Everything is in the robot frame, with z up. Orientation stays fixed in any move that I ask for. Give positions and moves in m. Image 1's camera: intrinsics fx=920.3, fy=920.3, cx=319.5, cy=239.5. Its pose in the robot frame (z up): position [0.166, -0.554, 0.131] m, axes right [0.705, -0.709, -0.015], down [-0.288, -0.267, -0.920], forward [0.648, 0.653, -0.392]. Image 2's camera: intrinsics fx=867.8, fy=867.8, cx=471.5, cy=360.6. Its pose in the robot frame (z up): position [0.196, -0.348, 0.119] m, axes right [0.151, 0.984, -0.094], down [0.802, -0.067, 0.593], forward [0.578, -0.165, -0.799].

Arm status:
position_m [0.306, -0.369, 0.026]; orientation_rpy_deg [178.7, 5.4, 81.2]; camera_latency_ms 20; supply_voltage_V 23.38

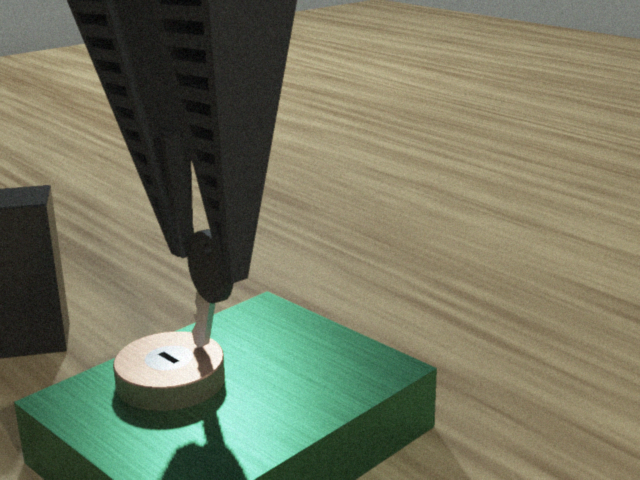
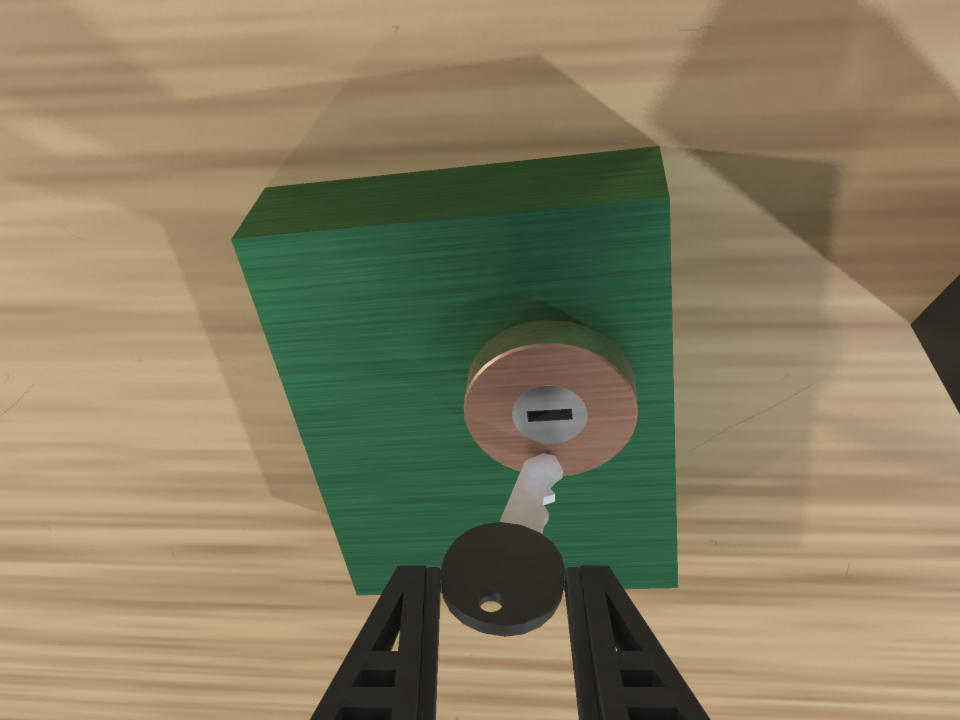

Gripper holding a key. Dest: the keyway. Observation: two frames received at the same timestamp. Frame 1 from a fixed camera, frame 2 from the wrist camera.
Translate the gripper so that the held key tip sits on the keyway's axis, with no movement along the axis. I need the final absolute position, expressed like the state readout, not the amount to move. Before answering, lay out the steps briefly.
Now at [0.306, -0.369, 0.026]
Move by [-0.010, 0.001, 0.000]
x: 0.306 - 0.010 = 0.296
y: -0.369 + 0.001 = -0.368
z: 0.026 + 0.000 = 0.026
So: [0.296, -0.368, 0.026]
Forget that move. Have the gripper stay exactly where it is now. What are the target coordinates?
[0.306, -0.369, 0.026]
